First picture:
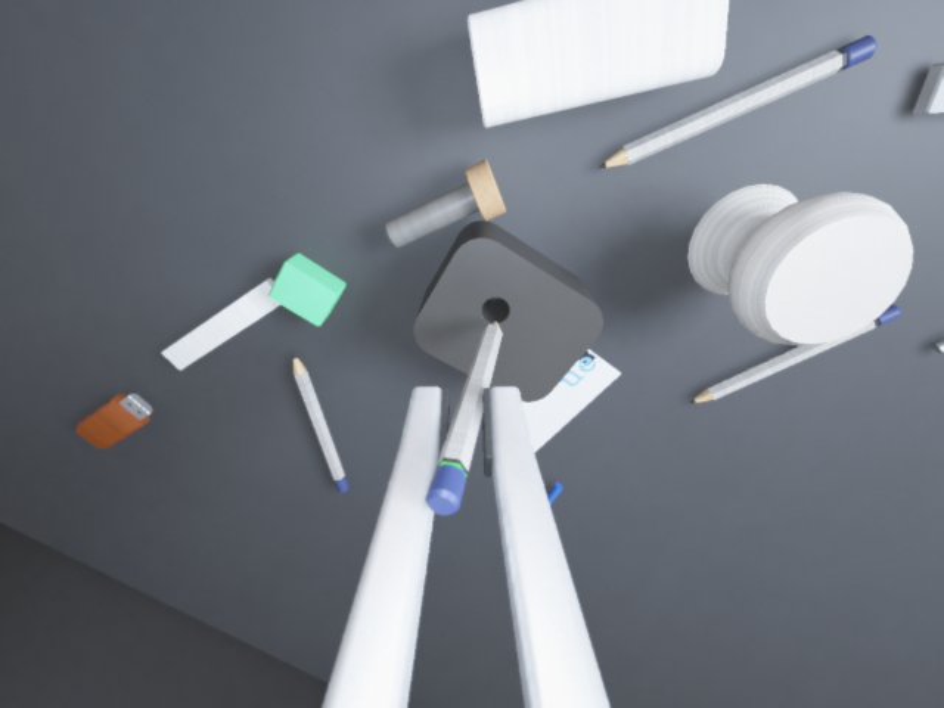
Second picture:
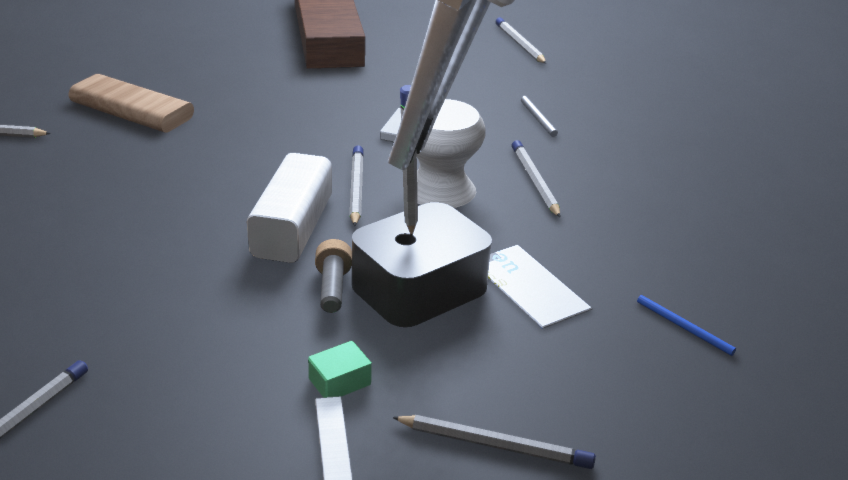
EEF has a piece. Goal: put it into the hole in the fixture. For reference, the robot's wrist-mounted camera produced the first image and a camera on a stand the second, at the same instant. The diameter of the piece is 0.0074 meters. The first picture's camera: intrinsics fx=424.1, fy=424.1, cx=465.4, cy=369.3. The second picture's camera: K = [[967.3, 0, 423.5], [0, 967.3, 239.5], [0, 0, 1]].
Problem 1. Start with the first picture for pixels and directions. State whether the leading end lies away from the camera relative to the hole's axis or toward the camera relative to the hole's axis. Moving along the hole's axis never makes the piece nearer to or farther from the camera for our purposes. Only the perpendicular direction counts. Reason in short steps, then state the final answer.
The first picture: leading end at [496, 321], hole at [495, 311]
The second picture: leading end at [411, 236], hole at [405, 239]
Let g be the gap along the axis, d the offset away from the first picture's camera, and s the offset to the right in the first picture
s ≈ 0.0 mm
In the first picture it looks 4.2 mm out along the axis: 0.38 g + 0.93 d = 4.2
In the second picture it looks 1.8 mm out along the axis: 0.83 g - 0.15 d + 0.54 s = 1.8
Solving: g = 2.8 mm, d = 3.4 mm
Answer: Away

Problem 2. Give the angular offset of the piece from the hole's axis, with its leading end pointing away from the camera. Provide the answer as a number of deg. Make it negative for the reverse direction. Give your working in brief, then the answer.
If it were straight, the piece would be seen about 24° from end-on
It's seen about 24° from end-on
Its back end leans 24 - 24 = 0°
Answer: 0
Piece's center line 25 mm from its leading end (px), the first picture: [487, 349]
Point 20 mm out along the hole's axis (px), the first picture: [496, 332]
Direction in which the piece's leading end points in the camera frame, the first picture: [0.18, -0.49, 0.85]
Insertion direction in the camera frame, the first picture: [0.03, -0.50, 0.86]
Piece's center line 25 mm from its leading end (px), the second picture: [410, 201]
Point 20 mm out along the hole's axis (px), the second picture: [406, 208]
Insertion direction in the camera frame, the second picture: [-0.04, 0.83, 0.56]
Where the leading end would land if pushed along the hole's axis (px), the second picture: [411, 240]
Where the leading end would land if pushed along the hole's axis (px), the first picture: [495, 318]
